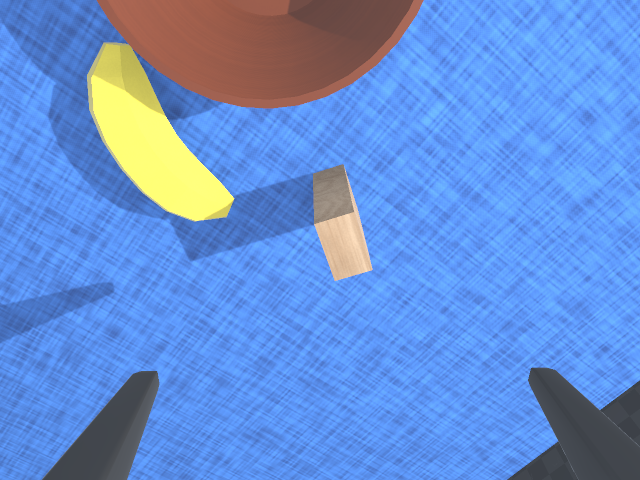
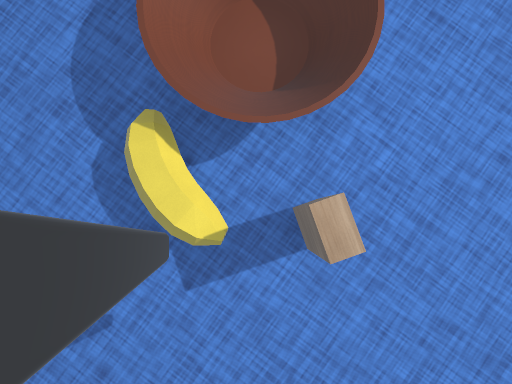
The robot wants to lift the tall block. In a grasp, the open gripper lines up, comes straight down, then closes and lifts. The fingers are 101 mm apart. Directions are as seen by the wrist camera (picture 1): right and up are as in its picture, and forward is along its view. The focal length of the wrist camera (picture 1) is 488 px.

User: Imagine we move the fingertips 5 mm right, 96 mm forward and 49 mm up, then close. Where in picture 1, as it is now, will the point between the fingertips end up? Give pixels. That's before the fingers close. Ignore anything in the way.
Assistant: (344, 215)

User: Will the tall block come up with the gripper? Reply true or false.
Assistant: true

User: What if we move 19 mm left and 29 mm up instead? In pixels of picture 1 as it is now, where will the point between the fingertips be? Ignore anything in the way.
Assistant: (276, 271)

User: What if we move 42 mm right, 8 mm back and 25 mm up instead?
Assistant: (510, 287)
